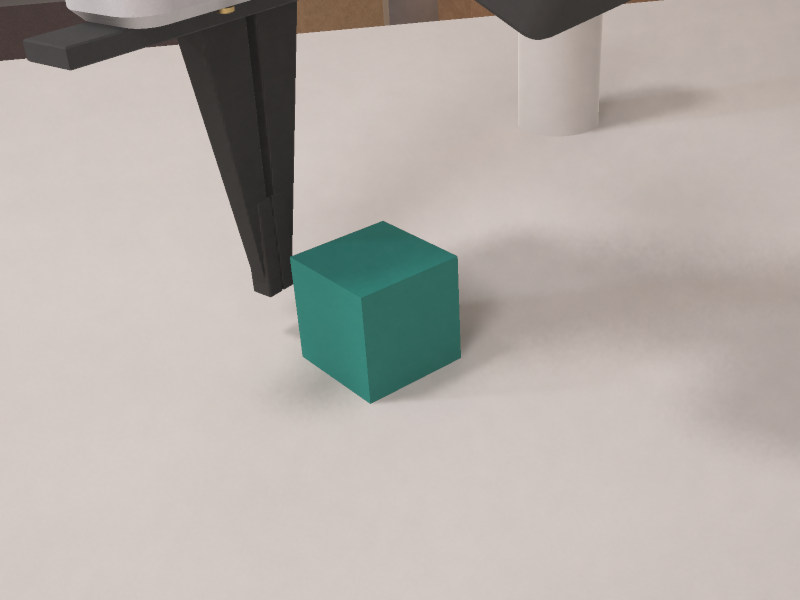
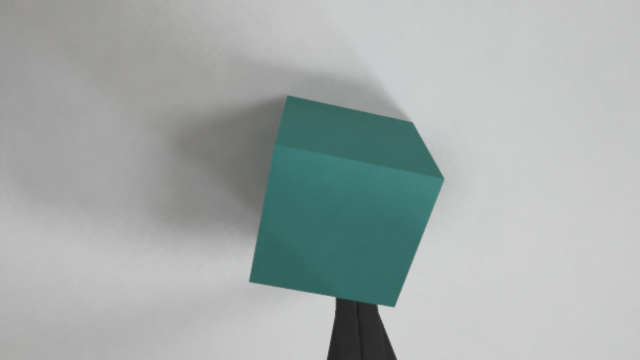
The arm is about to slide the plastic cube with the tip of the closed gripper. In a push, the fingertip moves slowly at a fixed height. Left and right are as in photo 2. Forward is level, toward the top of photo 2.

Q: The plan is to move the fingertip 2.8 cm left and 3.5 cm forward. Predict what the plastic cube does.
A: It slides, and turns clockwise by about 25° (seen from above).

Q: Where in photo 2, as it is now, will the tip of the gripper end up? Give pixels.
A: (260, 212)
